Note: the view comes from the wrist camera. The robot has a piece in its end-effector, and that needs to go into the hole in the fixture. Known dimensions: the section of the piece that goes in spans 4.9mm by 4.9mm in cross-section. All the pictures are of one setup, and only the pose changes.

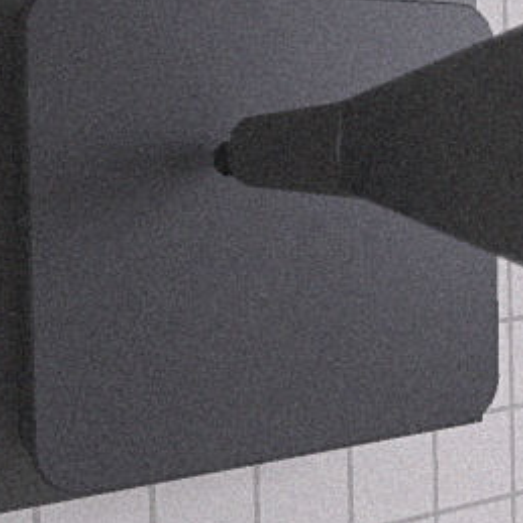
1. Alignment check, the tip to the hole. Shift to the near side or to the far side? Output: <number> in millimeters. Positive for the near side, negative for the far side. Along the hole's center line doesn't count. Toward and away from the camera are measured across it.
0
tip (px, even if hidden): [240, 152]
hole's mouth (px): [230, 158]
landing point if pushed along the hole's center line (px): [229, 151]
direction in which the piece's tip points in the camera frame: [-0.49, 0.01, 0.87]

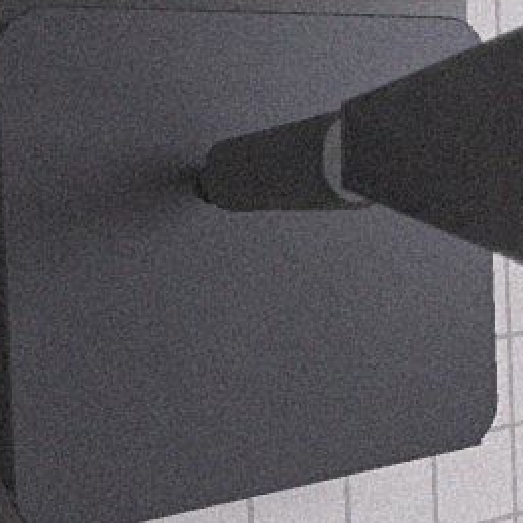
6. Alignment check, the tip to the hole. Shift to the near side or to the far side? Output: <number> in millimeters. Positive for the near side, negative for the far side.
0
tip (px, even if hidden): [214, 177]
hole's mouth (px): [213, 185]
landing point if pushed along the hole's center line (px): [212, 177]
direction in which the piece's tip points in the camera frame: [-0.53, 0.07, 0.85]
